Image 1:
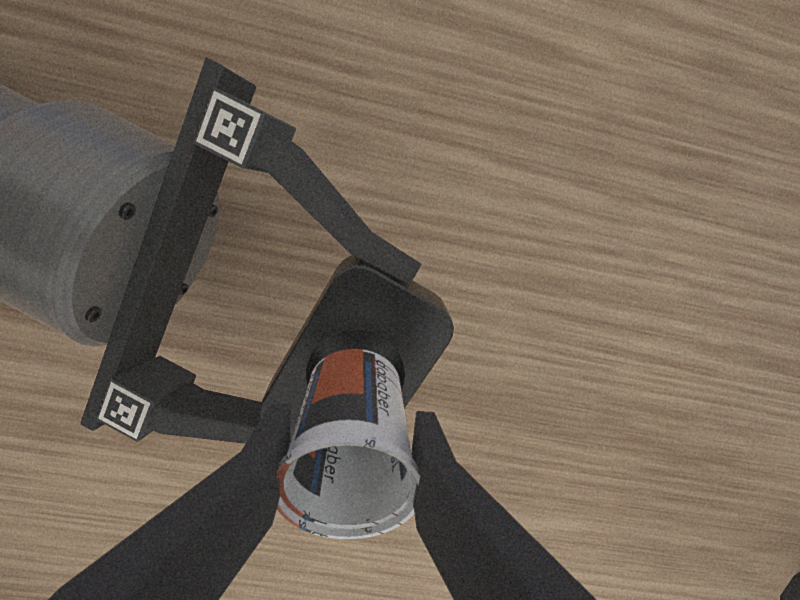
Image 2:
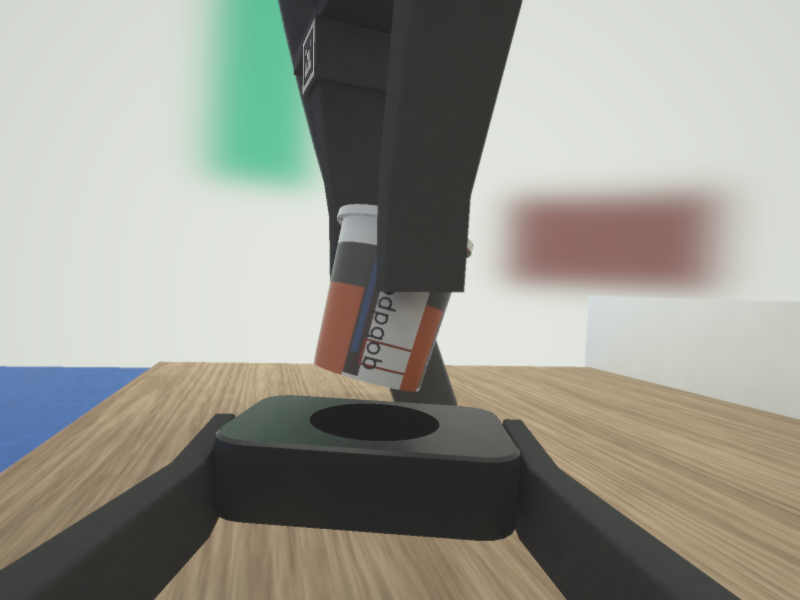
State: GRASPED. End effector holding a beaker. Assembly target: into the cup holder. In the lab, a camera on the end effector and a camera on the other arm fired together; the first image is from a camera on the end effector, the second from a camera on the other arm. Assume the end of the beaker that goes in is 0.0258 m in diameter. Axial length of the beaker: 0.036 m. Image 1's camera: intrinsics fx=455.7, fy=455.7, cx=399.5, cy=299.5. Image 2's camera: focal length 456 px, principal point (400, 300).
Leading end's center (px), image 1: (355, 384)
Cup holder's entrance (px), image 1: (355, 375)
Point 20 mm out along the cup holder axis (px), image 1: (353, 410)
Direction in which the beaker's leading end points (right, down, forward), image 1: [-0.04, -0.52, 0.86]
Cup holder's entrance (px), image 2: (375, 419)
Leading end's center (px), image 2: (366, 375)
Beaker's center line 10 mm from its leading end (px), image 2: (377, 335)
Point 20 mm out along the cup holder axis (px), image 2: (379, 336)
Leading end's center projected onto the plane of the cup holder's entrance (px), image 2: (364, 420)
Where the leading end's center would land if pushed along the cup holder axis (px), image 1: (356, 368)
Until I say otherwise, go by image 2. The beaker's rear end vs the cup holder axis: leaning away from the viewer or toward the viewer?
Away
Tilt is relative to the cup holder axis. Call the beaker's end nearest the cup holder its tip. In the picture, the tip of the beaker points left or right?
left
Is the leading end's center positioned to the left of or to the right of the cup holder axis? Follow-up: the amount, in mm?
2.6 mm left
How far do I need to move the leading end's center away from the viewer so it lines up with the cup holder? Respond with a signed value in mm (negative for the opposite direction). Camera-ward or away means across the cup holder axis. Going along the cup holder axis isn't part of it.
0.9
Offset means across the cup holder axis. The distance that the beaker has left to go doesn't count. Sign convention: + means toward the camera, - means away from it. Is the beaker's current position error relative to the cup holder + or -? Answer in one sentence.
The error is +.
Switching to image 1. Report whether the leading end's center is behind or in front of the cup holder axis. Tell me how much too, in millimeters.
2.8 mm in front
